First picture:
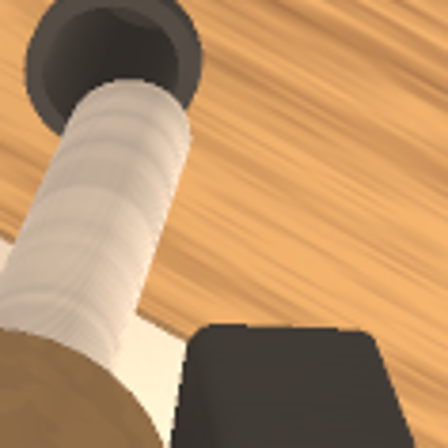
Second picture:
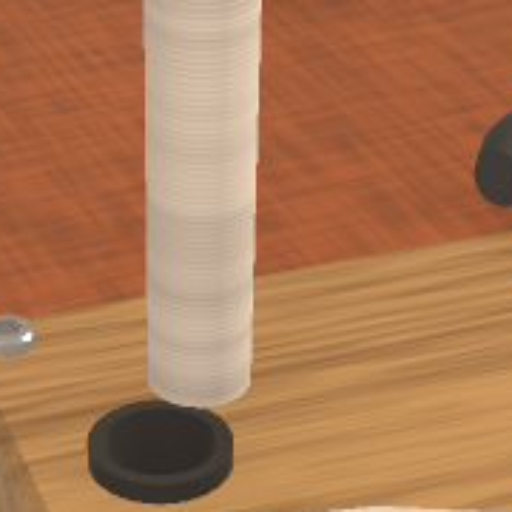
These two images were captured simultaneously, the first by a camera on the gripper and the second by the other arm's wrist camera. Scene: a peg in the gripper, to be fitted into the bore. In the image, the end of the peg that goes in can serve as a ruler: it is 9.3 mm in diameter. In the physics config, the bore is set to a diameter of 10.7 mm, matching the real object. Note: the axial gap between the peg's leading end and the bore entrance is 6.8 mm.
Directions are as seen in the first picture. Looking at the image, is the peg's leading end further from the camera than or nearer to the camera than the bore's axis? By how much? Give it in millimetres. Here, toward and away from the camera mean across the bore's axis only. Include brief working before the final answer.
The first picture: tip at [128, 137], bore at [109, 72]
The second picture: tip at [199, 377], bore at [160, 441]
Let g be the gap along the axis, d the offset away from the first picture's camera, and s the offset to the right in the first picture
s ≈ 3.3 mm
In the first picture it looks 4.0 mm out along the axis: 0.39 g + 0.92 d - 0.02 s = 4.0
In the second picture it looks 5.6 mm out along the axis: 0.82 g - 0.51 d + 0.27 s = 5.6
Solving: g = 6.7 mm, d = 1.6 mm
Answer: 1.6 mm further
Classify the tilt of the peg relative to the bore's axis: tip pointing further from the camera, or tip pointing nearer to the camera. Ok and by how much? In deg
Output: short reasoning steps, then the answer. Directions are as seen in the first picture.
If it were straight, the peg would be seen about 24° from end-on
It's seen about 25° from end-on
Its rear end leans 25 - 24 = 1° further from the camera, so its tip points nearer to the camera
Answer: 1° nearer
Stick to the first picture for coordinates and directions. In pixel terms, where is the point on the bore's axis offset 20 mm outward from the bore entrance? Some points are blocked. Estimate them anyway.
[65, 174]
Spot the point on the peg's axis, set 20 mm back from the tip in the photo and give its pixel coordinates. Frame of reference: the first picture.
[83, 253]
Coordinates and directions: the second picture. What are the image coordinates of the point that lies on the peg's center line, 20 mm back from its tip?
[201, 178]
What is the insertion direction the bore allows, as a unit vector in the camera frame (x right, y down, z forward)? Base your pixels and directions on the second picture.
[-0.01, 0.73, 0.68]
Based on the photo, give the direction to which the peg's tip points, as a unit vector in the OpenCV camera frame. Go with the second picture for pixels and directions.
[-0.02, 0.72, 0.69]
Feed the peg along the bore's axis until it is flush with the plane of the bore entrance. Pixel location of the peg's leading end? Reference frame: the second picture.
[199, 439]
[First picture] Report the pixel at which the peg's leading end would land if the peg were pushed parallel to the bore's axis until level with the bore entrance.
[141, 103]
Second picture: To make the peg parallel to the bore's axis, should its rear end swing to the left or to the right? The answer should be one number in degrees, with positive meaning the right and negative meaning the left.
0
